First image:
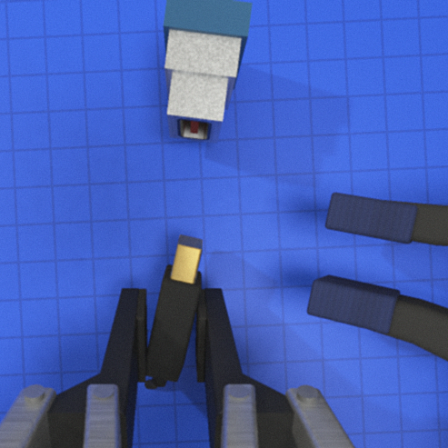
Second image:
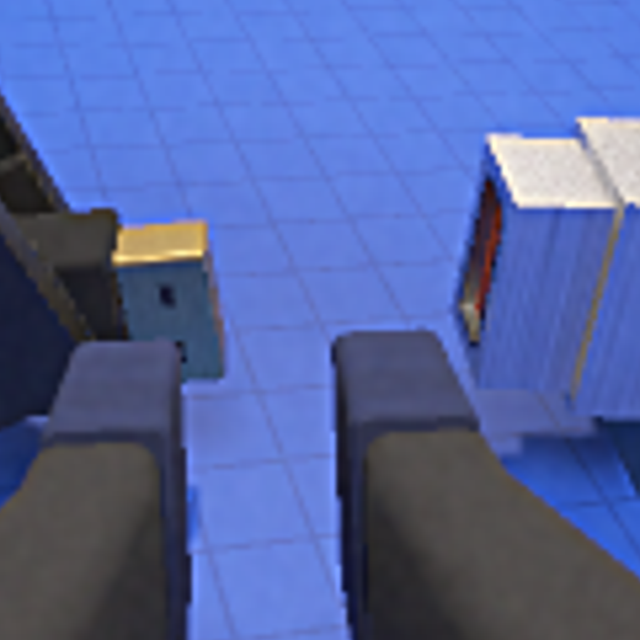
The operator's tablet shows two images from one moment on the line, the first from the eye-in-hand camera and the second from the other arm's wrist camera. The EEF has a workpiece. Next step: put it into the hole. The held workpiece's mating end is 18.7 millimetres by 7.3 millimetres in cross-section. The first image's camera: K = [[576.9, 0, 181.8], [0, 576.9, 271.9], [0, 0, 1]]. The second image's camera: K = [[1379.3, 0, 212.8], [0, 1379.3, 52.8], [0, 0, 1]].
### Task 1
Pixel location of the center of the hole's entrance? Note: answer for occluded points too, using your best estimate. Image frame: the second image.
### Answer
(481, 262)
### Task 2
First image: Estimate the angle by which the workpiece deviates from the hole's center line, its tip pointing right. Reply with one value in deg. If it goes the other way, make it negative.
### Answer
+5
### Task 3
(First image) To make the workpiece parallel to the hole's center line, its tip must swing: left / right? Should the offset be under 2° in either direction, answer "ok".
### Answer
Left
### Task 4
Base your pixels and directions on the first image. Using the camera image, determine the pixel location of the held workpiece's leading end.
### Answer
(190, 241)
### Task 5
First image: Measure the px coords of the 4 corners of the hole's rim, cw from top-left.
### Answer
(180, 119), (209, 122), (206, 139), (180, 136)
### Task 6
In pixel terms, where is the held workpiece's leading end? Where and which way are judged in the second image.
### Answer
(215, 300)
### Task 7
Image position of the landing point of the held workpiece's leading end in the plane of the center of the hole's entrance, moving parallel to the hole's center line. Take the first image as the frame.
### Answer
(204, 135)
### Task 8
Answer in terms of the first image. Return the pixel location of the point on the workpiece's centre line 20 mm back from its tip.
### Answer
(176, 305)
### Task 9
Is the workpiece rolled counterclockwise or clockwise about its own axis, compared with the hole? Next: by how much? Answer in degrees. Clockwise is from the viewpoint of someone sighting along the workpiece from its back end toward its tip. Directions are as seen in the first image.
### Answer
1° clockwise
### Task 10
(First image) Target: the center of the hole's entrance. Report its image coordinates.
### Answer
(194, 129)
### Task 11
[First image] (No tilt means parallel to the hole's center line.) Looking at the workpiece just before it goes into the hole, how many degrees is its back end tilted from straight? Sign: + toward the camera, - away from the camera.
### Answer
-13°
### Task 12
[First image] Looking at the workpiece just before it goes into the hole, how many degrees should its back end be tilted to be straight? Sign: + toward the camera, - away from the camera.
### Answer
+13°
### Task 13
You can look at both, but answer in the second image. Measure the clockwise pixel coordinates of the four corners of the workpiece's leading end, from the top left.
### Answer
(205, 216), (227, 342), (225, 383), (203, 254)
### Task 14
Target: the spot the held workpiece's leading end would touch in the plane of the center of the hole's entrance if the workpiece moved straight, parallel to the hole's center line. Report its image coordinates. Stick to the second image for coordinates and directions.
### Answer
(480, 309)
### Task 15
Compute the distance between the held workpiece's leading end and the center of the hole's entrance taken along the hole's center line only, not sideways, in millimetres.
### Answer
31.5
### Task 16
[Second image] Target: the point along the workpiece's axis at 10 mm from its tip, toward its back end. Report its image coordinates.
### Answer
(131, 307)
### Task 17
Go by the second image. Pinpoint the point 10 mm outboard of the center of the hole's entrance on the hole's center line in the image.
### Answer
(398, 258)
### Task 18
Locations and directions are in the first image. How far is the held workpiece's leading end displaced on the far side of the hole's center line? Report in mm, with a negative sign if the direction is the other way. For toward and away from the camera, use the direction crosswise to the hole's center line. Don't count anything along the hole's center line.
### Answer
+4.5
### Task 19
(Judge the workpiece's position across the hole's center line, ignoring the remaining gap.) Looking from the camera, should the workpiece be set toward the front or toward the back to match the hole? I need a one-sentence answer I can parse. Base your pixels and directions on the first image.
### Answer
It should be set toward the front.
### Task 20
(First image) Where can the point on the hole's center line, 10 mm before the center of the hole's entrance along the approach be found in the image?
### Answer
(189, 164)
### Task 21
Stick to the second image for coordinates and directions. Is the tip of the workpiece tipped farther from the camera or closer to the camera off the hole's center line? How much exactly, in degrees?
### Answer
12° closer
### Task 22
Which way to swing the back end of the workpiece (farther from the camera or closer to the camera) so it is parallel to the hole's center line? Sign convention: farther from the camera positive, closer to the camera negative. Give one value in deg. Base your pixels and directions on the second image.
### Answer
-12
